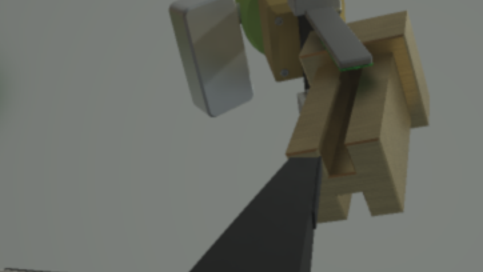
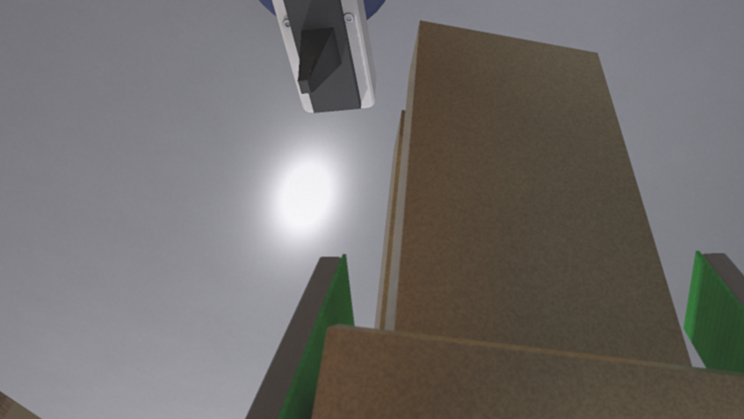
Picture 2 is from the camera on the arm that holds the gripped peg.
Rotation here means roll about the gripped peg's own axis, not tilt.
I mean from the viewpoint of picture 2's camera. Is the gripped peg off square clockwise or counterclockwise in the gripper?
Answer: Clockwise
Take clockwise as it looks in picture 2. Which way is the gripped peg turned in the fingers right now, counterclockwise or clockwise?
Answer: Clockwise
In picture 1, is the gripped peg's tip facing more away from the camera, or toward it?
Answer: Toward
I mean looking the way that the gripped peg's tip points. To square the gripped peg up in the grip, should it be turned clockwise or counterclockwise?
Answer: Counterclockwise
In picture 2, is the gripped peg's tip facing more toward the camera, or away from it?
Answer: Away
